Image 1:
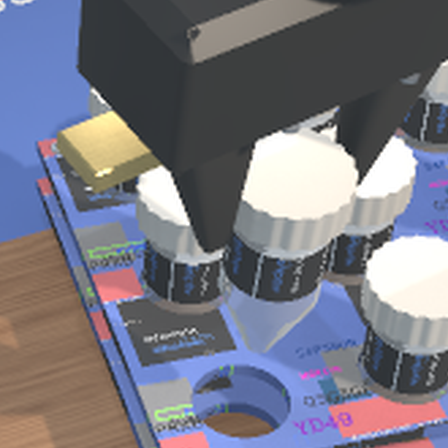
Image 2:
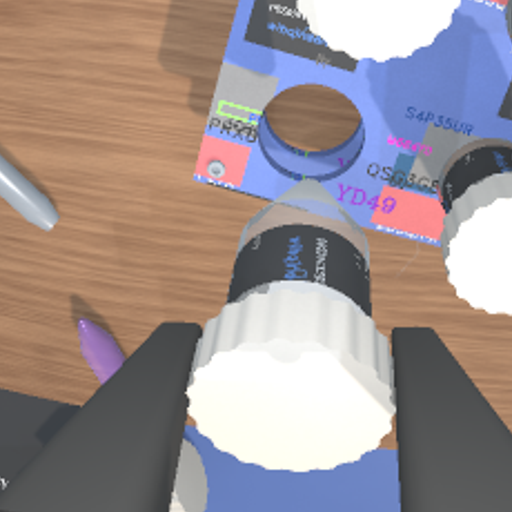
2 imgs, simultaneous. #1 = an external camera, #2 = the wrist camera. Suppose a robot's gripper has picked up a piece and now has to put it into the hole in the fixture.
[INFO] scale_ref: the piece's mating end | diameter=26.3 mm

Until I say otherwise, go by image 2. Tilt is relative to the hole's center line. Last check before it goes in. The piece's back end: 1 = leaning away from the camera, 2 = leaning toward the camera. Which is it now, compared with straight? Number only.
1
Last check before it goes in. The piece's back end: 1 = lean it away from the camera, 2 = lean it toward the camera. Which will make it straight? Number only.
2
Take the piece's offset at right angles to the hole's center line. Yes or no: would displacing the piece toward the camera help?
Yes
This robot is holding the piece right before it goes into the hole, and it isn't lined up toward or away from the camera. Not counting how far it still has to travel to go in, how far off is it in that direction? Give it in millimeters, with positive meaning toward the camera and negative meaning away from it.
-3 mm
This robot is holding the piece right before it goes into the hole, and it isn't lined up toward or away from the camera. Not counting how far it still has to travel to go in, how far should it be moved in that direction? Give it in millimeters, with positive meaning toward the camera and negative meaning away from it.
+3 mm
